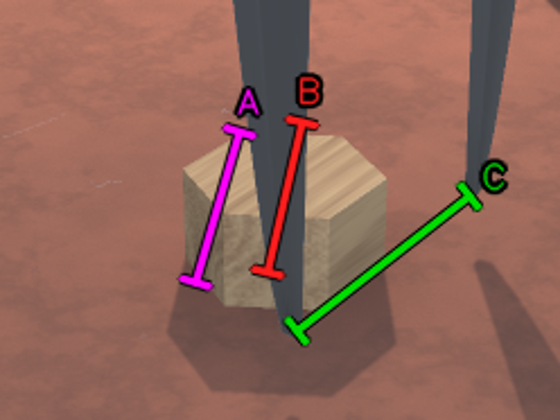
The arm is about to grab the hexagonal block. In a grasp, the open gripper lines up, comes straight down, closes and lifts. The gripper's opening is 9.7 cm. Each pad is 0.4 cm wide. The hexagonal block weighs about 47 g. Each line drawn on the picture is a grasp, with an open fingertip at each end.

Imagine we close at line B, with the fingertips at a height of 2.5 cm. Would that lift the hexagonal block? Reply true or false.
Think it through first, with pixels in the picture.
Open fingertips: [267, 272] and [302, 122]
Way in: clear.
The fingers overlap it by 0.6 cm from their tips.
Width at the pads: 5.3 cm
Once gripped, the pads press on it head-on.
Weight: about 47 g
Center of mass: [284, 219], 0.0 cm horizontally from the middle of where it's gripped
The pads can hold that.
Answer: true
